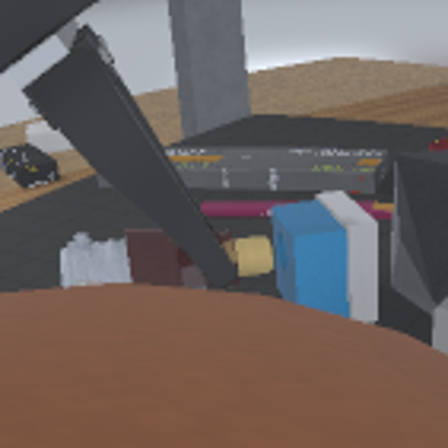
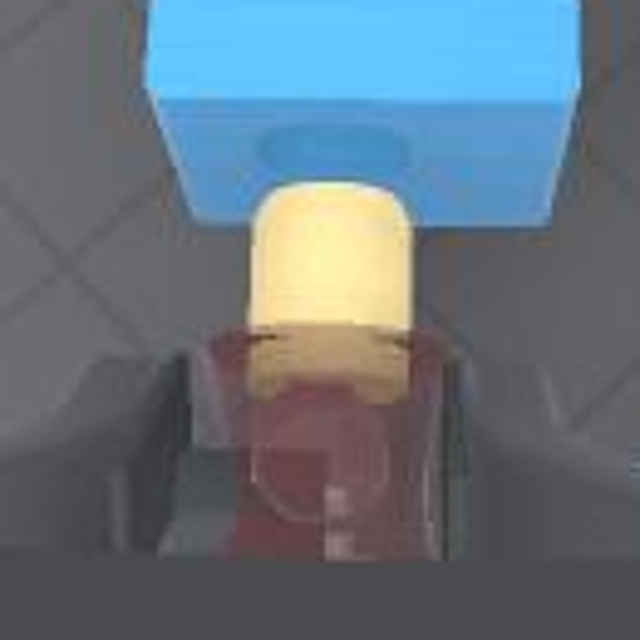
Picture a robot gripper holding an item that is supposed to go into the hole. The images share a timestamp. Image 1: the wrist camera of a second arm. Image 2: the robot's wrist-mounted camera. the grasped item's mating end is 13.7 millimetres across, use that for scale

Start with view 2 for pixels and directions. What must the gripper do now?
It's lined up and straight, so guide it straight in.
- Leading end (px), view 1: x=269, y=253
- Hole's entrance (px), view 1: x=282, y=251
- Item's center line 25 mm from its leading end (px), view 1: x=201, y=263
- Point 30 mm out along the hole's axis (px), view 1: x=201, y=263
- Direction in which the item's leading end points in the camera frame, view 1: [0.98, -0.15, 0.09]
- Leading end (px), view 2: x=332, y=205
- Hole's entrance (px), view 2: x=334, y=152
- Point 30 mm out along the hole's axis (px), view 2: x=325, y=490
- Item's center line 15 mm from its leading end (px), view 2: x=328, y=372
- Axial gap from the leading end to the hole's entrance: 5 mm
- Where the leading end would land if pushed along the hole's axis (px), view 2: x=334, y=152
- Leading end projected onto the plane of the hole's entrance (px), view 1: x=282, y=251
